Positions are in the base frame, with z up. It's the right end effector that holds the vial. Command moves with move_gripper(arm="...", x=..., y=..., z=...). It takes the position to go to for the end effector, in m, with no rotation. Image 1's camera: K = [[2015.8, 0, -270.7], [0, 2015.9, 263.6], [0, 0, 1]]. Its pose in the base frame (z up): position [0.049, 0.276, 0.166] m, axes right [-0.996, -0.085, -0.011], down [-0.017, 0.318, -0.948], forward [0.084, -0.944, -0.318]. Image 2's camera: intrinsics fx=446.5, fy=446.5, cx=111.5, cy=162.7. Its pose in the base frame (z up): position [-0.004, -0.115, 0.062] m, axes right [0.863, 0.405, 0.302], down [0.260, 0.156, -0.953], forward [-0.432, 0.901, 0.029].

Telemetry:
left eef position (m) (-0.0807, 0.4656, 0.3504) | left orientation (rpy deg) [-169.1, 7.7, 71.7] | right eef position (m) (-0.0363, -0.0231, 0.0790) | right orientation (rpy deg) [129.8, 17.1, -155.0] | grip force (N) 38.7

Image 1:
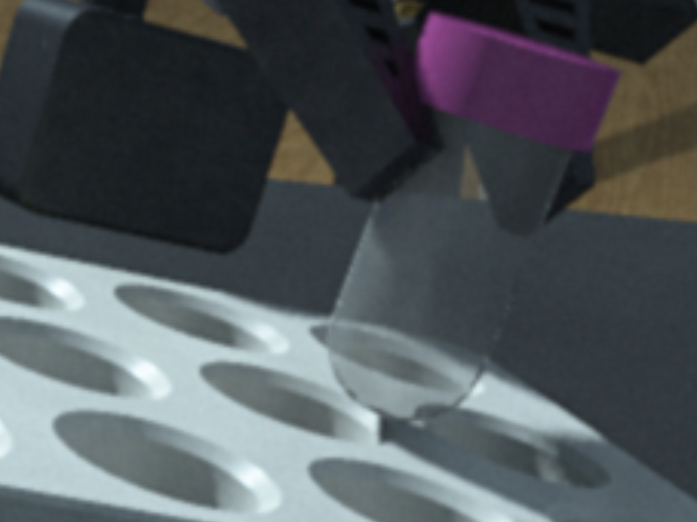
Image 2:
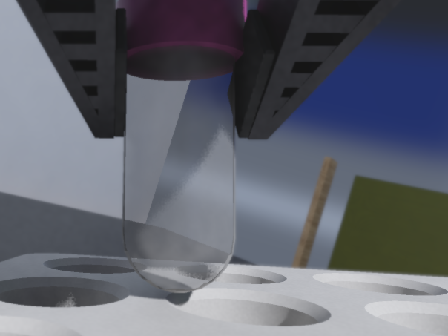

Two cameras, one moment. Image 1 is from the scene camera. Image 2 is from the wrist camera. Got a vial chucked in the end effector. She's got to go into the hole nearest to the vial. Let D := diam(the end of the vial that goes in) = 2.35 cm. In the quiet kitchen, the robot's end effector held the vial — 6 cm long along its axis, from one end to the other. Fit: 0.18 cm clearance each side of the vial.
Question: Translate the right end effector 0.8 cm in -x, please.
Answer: move_gripper(arm="right", x=-0.0443, y=-0.0231, z=0.0790)
